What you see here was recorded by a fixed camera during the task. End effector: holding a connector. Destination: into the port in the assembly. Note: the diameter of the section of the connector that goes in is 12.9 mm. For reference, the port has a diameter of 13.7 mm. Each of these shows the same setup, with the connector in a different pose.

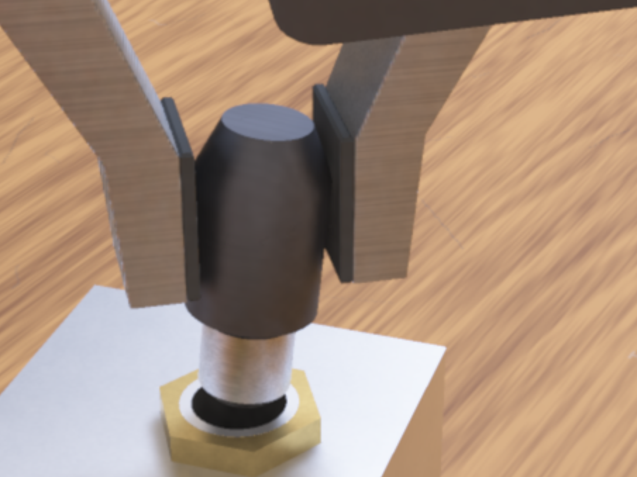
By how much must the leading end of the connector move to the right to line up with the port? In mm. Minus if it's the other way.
-0.6
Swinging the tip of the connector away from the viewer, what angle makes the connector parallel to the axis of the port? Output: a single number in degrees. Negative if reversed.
3

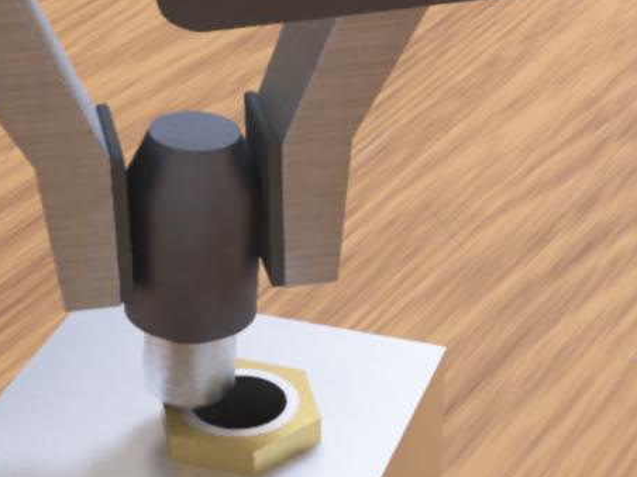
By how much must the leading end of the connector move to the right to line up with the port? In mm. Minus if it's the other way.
7.1
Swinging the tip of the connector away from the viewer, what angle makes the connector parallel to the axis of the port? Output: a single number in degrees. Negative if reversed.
0

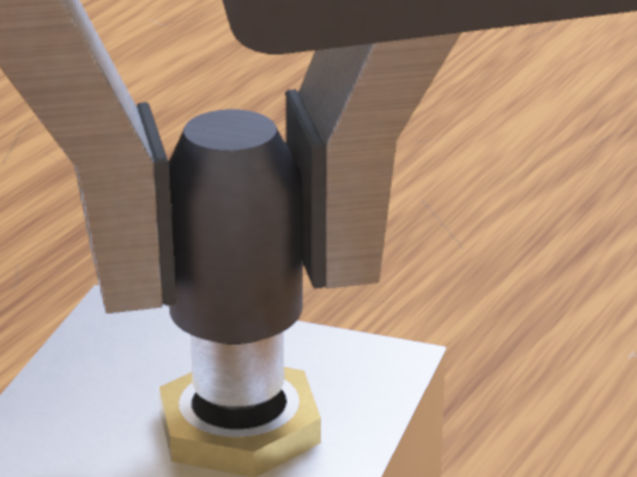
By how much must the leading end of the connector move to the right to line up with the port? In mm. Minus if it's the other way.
0.0
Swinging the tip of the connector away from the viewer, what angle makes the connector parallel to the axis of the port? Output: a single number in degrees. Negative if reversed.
0

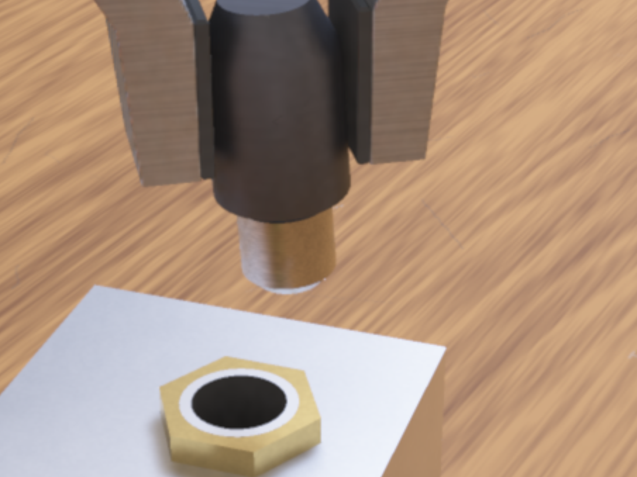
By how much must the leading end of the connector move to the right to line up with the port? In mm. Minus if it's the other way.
-7.5
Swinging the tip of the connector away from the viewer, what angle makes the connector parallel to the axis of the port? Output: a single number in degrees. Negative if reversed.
-1

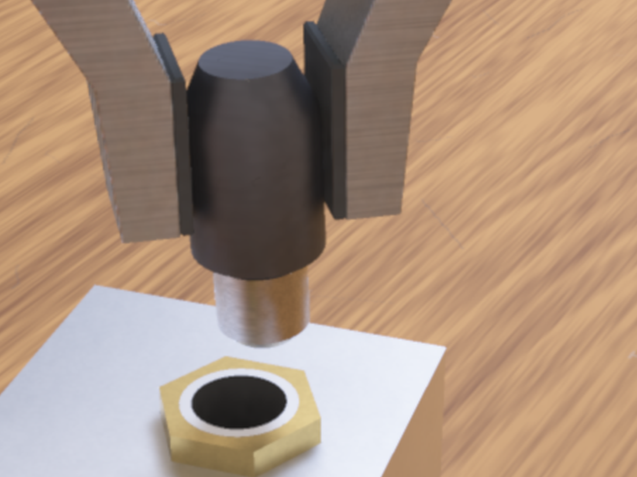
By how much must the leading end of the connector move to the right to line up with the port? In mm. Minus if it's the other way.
-3.8
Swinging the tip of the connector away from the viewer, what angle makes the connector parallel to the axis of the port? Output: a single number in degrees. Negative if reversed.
0

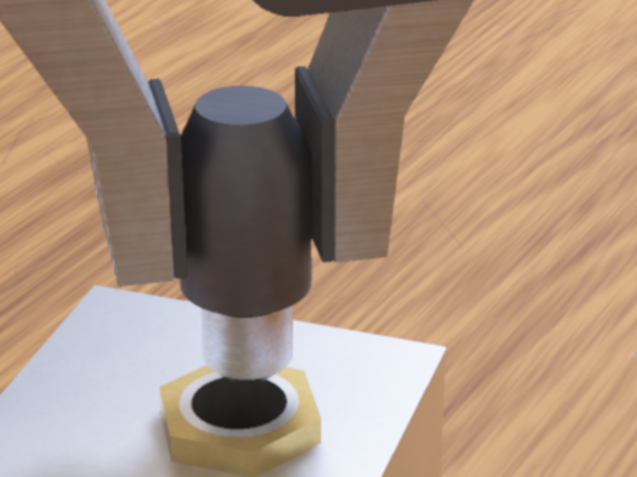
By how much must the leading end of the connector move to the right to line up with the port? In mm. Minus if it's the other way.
-1.5
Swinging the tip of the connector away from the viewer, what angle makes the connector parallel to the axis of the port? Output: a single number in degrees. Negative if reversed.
0

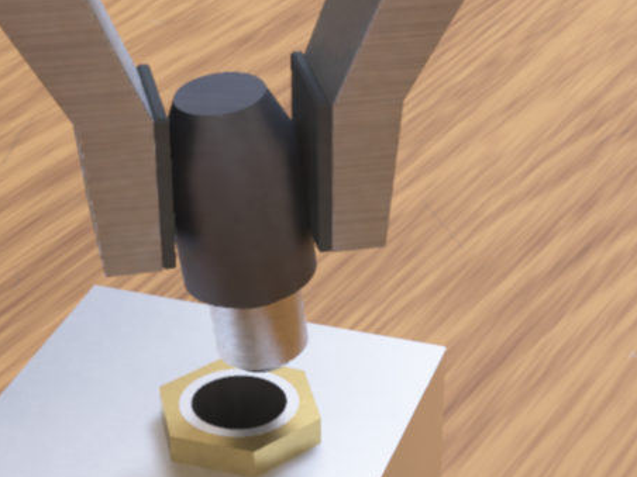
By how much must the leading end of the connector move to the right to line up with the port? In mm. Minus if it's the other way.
-3.8
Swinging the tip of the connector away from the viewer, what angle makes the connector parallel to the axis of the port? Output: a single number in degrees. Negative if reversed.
-2

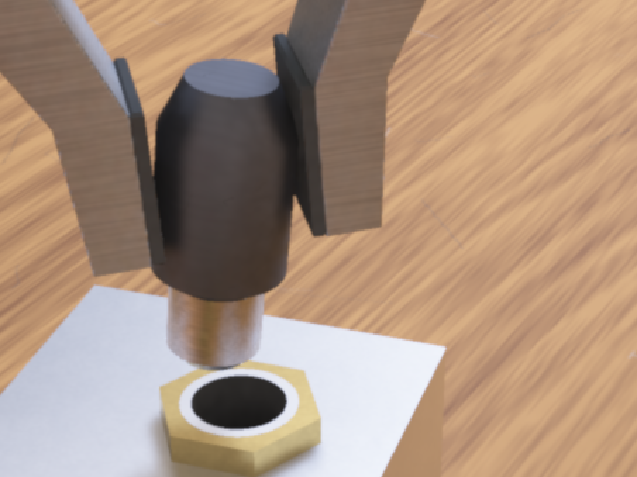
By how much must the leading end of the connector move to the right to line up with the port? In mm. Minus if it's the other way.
3.4
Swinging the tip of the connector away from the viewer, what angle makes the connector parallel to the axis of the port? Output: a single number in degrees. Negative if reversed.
1
